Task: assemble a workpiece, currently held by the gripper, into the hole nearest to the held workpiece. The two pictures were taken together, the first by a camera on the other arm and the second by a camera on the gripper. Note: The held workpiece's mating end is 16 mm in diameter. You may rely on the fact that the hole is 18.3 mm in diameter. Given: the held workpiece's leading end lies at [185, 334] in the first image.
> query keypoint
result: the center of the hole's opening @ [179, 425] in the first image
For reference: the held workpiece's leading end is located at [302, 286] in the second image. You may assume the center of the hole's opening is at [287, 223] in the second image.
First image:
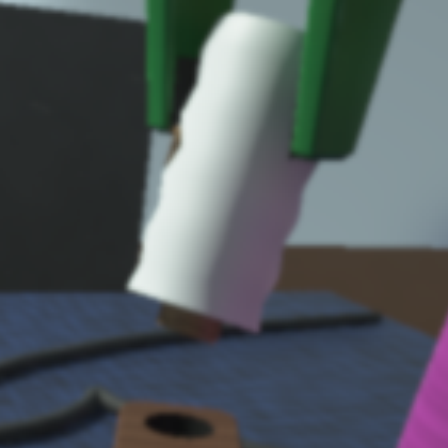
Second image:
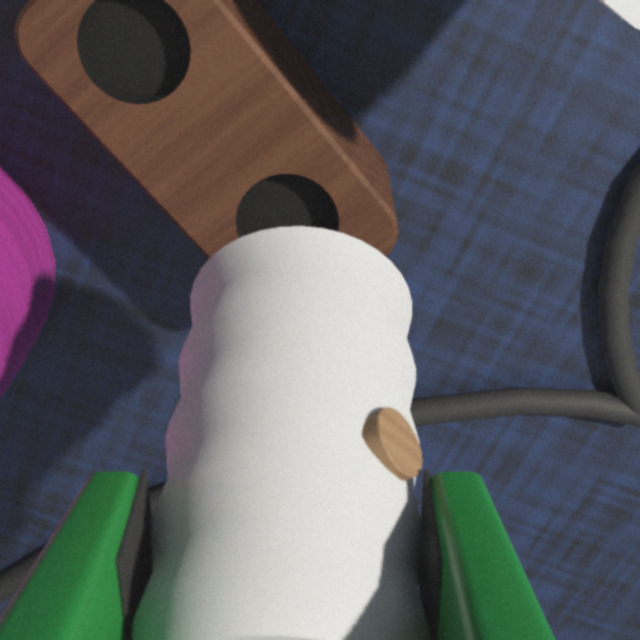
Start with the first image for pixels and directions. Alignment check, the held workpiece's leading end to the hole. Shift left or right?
right
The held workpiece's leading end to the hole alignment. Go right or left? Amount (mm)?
right, 1.7 mm
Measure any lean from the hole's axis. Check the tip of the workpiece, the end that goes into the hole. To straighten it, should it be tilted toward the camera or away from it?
Away from it
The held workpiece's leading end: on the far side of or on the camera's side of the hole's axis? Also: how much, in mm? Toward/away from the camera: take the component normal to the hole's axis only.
far side, 3.1 mm
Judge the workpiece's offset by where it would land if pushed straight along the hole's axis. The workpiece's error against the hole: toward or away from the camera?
Away
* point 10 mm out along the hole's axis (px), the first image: [184, 387]
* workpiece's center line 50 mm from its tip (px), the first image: [257, 119]
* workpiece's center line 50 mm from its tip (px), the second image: [285, 572]
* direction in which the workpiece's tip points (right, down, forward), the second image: [0.02, -0.72, 0.70]
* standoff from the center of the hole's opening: 22.3 mm
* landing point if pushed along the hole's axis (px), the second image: [305, 231]
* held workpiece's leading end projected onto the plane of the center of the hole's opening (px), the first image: [173, 420]
